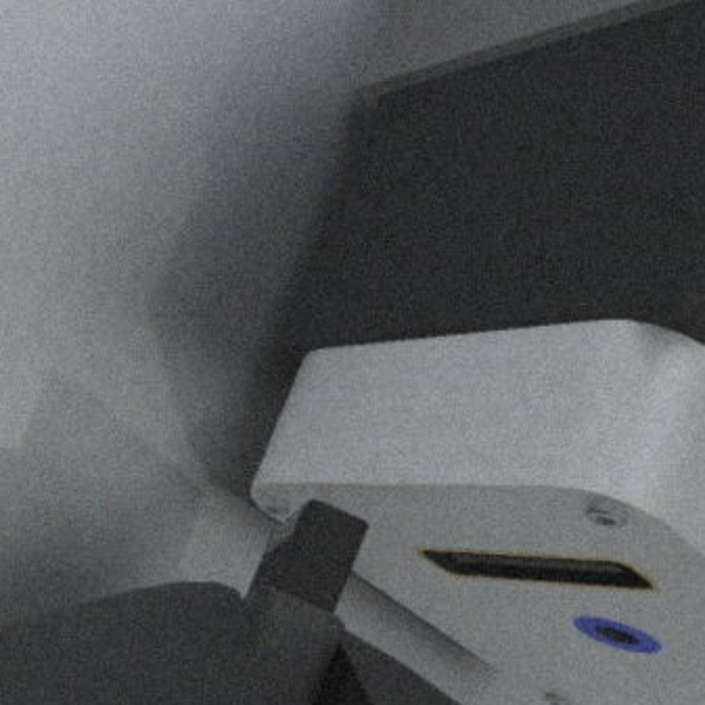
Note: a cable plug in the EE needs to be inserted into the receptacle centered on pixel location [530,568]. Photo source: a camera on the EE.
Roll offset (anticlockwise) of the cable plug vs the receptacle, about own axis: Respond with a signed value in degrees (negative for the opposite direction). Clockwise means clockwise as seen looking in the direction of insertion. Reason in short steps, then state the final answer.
Across its leading end, its midline runs from [290, 515] to [344, 539]
Matched to the receptacle, that would run from [297, 515] to [337, 539]
So it's rolled about 33° anticlockwise
Final answer: 33

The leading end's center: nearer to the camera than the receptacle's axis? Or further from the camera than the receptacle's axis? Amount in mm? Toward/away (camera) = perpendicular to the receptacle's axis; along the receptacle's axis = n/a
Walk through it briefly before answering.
Leading end at [317, 527], receptacle at [530, 568]
Gap along the axis ≈ 7.9 mm
Pushed straight in, it lands at [339, 470]
Its miss has a component of 28.3 px nearer to the camera
Scale that way ≈ 2.54 px/mm
Offset = 28.3 / 2.54 = 11.1 mm
Final answer: nearer, 11.1 mm

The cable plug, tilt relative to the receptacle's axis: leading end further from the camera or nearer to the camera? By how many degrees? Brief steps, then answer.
If it were straight, the cable plug would be seen about 73° from end-on
It's seen about 80° from end-on
Its back end leans 80 - 73 = 7° further from the camera, so its leading end points nearer to the camera
Final answer: nearer, 7°

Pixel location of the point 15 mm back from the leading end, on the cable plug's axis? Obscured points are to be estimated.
[269, 642]

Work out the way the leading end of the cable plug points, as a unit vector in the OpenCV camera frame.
[0.39, -0.89, 0.24]

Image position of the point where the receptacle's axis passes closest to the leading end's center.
[512, 625]
